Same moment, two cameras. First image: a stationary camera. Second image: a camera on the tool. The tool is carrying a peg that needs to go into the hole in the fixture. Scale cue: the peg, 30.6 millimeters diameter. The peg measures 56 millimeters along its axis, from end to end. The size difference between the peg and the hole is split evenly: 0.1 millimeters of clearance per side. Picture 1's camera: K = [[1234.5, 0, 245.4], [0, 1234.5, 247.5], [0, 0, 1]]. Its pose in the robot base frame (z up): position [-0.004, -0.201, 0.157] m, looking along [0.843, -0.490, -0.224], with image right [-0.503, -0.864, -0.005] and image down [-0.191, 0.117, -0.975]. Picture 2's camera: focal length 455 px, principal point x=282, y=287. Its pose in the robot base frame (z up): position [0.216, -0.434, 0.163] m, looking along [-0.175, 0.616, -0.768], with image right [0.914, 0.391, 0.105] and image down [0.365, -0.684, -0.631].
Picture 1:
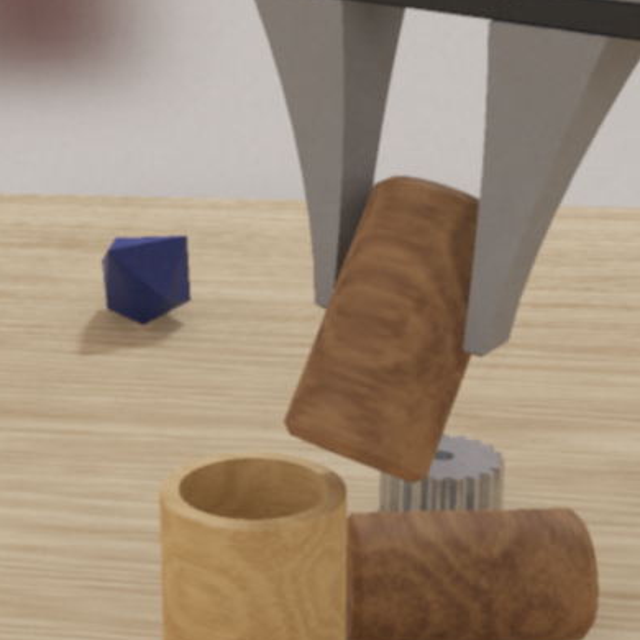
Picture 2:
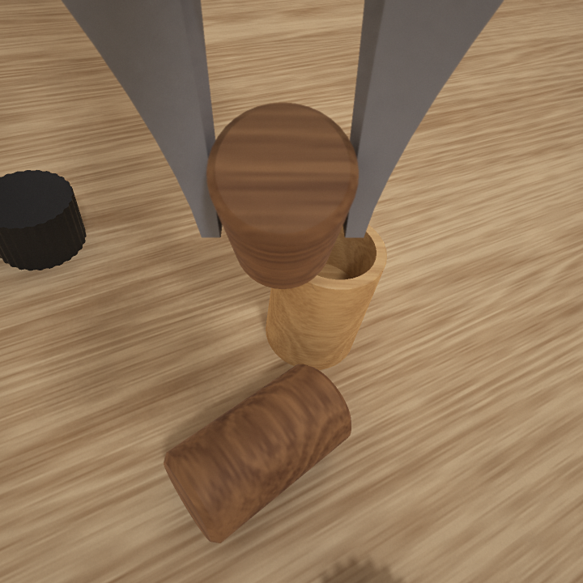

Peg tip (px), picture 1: x=351, y=458
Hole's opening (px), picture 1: x=253, y=487
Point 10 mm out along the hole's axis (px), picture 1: x=253, y=441
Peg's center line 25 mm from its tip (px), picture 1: x=394, y=342
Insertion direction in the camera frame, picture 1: [0.01, 0.97, 0.22]
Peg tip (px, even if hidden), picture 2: x=282, y=242
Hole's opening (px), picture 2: x=332, y=245
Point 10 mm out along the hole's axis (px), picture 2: x=338, y=224
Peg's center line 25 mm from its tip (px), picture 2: x=282, y=218
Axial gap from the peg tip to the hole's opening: 7.8 mm
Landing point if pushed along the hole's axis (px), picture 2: x=280, y=259
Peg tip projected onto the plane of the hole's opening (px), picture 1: x=350, y=495

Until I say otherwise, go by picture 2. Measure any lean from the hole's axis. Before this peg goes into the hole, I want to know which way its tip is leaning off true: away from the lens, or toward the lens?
Away from the lens

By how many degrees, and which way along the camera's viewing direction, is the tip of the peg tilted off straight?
30° away from the camera

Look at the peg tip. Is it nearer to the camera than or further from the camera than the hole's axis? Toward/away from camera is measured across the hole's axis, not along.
Nearer

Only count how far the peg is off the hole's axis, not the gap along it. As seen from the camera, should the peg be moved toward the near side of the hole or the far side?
far
